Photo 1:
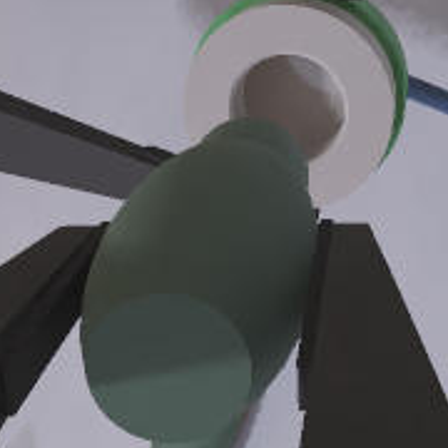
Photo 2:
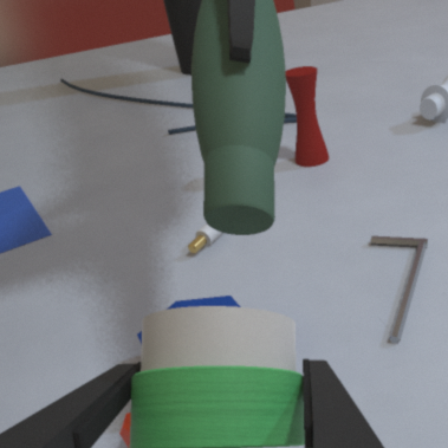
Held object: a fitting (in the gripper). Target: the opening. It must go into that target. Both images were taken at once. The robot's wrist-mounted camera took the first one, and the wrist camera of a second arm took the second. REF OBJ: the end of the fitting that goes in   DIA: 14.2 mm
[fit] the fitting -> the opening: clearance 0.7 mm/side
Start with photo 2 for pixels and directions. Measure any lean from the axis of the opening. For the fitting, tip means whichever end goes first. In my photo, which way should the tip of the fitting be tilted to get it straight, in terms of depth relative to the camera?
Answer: Away from the camera
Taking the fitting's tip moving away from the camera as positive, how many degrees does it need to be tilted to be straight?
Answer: 3°
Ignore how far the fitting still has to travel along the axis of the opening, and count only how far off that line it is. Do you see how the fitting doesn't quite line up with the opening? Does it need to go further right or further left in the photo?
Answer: It needs to go further left.
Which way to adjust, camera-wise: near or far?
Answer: Far.
